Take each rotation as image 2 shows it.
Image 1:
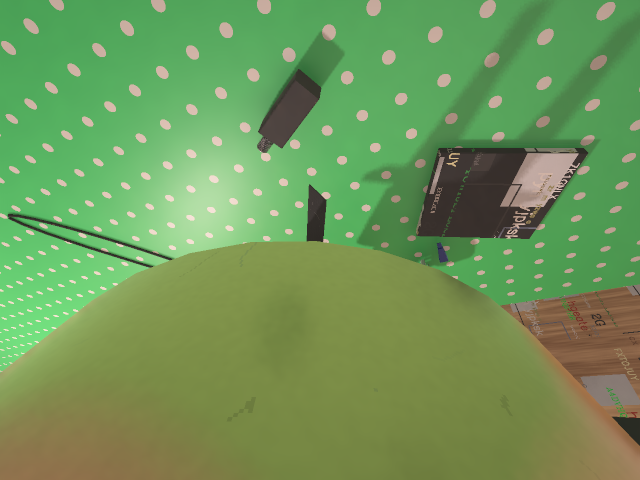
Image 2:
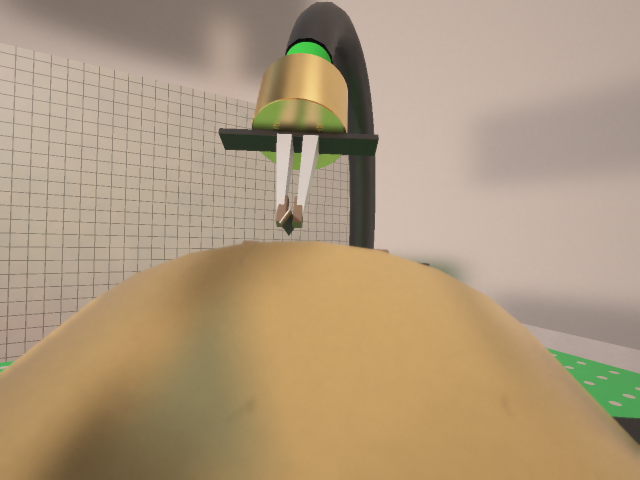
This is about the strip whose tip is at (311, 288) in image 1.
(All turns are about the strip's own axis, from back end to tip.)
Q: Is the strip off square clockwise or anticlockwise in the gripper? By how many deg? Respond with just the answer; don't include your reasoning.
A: 32° clockwise
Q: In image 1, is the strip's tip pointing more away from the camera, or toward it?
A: away
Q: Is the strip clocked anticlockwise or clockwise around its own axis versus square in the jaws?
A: clockwise
